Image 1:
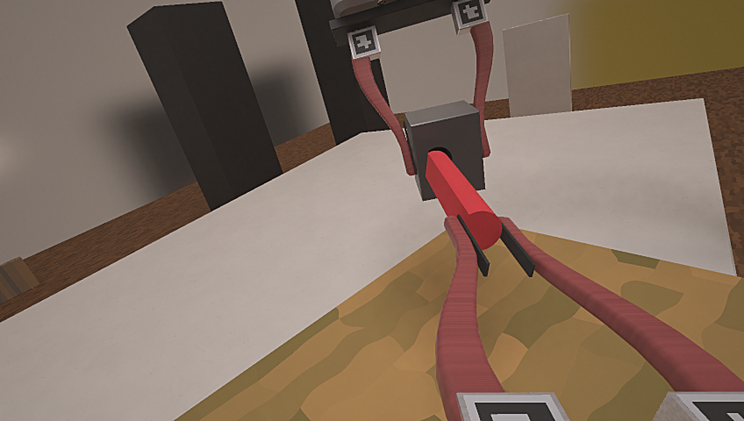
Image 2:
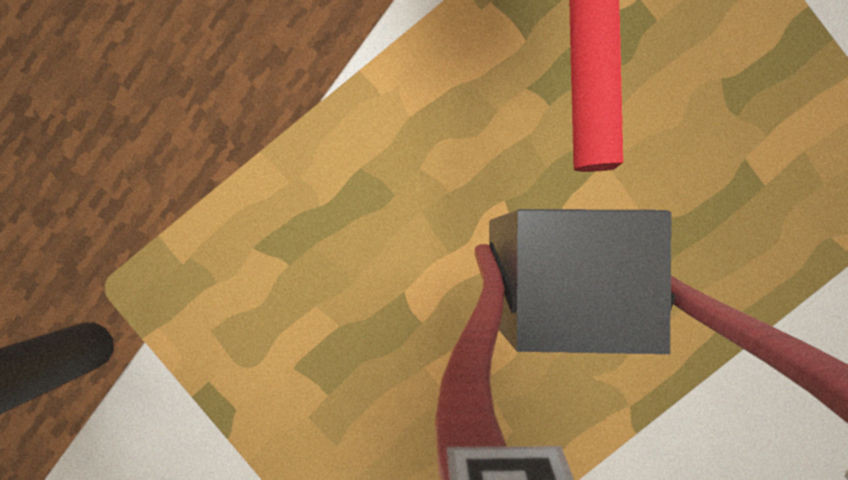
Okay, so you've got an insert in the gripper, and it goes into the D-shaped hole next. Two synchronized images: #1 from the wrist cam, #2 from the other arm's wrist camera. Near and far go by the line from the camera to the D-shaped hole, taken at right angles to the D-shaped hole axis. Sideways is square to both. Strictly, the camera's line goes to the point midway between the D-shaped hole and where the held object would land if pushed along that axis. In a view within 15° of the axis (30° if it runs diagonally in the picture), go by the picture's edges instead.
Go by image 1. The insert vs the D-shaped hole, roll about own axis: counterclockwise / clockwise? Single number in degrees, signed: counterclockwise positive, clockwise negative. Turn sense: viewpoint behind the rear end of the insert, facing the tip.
-14

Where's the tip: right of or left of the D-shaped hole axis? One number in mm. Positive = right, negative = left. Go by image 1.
-2.6

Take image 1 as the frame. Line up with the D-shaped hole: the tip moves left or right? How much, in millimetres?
2.6 mm right

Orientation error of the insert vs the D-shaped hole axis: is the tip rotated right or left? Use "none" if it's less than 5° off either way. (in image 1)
none

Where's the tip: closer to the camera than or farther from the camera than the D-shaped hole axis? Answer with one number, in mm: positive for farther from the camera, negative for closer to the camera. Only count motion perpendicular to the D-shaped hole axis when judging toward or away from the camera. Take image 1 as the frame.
-3.8
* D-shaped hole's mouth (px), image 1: (438, 160)
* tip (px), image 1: (435, 165)
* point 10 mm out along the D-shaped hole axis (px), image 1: (441, 166)
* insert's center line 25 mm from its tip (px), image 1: (446, 181)
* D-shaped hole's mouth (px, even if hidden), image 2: (585, 215)
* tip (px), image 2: (601, 167)
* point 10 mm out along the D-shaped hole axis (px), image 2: (585, 181)
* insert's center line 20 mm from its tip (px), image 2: (600, 98)
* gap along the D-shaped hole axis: 13.8 mm
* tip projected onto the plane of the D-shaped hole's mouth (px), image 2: (601, 214)
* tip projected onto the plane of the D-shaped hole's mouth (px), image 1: (430, 157)
